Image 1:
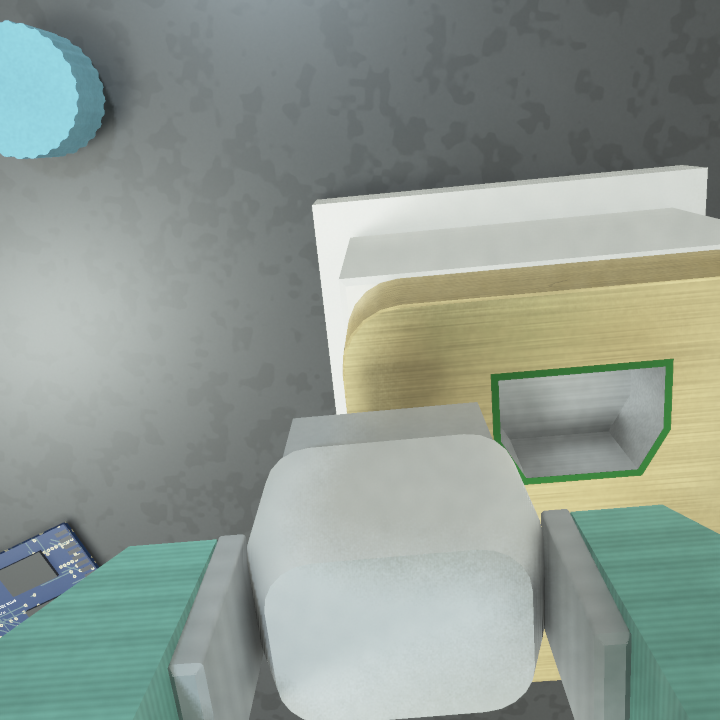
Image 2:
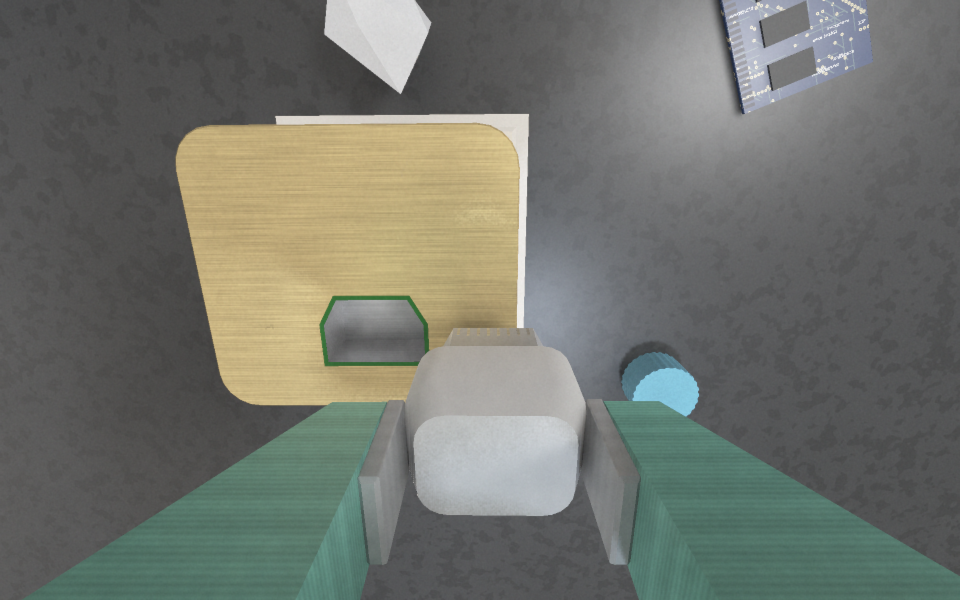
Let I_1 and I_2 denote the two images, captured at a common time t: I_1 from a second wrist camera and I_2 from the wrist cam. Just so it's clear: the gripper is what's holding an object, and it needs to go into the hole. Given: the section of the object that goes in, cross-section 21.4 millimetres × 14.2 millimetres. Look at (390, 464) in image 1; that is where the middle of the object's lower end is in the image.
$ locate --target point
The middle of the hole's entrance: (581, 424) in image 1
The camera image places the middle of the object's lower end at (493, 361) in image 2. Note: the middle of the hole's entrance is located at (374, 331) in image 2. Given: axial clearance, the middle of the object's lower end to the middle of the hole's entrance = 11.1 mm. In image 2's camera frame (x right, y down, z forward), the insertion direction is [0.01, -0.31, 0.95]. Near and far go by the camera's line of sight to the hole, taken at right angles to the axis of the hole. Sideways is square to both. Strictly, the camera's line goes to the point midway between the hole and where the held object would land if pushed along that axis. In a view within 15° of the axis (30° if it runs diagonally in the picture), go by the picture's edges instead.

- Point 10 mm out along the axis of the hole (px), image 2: (361, 350)
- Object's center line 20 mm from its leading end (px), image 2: (494, 420)
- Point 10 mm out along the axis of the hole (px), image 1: (604, 457)
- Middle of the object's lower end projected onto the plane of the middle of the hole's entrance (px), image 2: (492, 339)
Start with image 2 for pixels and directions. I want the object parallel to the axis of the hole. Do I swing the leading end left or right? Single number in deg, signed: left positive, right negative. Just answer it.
1
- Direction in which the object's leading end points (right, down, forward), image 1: [-0.01, -0.30, 0.95]
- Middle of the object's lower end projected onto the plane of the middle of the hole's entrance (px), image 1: (388, 427)
